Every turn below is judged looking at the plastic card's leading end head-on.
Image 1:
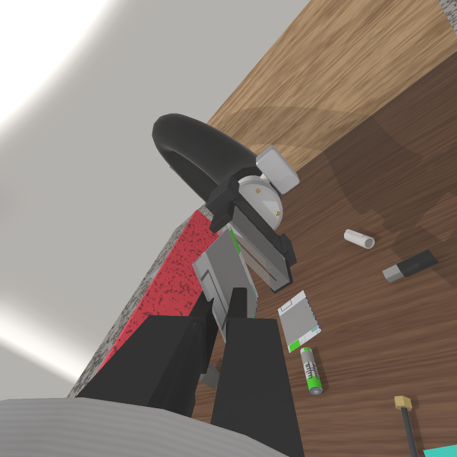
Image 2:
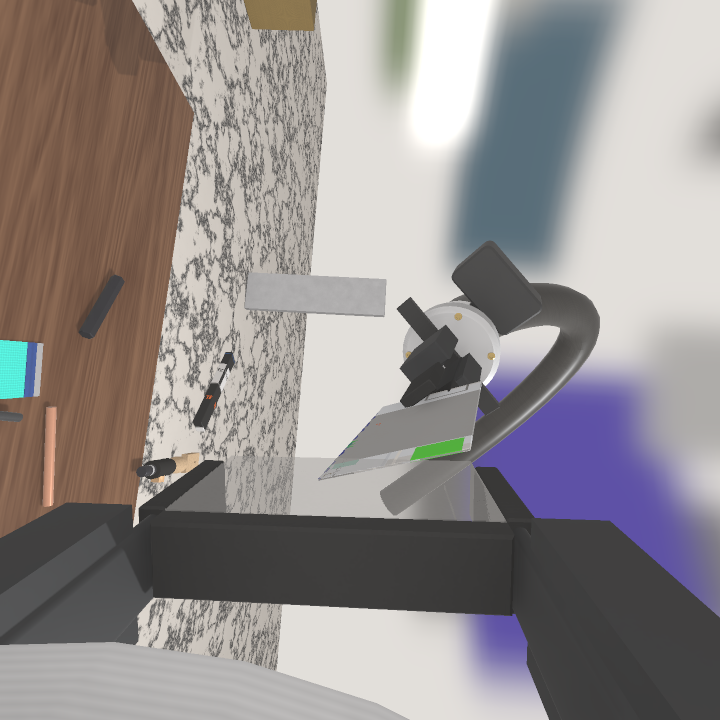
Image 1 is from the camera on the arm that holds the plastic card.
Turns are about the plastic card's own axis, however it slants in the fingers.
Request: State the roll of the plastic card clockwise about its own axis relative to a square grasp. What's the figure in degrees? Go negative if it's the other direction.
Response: 21
